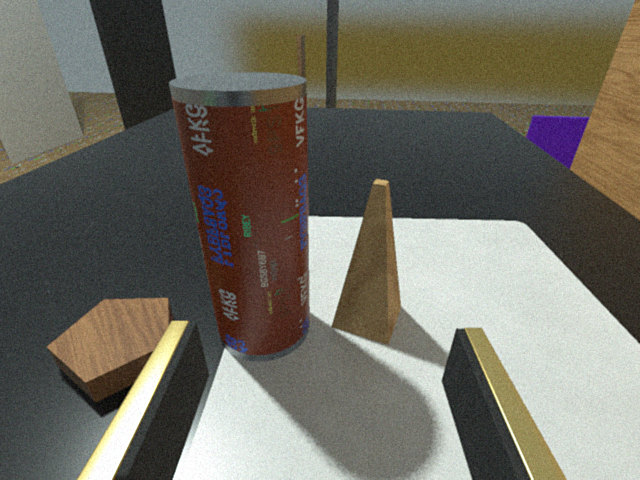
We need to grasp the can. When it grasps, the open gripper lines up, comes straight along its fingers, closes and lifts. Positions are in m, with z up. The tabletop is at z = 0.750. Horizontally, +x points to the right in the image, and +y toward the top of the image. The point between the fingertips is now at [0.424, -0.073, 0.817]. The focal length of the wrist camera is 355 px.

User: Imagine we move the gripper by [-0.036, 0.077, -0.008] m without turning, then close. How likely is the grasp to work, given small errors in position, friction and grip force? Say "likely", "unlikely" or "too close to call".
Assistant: likely

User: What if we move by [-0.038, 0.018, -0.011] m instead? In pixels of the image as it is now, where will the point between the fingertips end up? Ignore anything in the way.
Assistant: [222, 333]

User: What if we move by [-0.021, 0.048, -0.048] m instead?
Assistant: [279, 341]

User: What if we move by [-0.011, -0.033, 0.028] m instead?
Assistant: [269, 387]

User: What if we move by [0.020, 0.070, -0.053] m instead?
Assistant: [359, 319]

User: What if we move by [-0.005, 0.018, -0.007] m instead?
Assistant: [311, 325]

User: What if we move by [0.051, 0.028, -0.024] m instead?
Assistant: [446, 337]

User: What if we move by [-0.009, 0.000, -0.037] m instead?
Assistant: [297, 422]

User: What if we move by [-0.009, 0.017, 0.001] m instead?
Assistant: [297, 311]
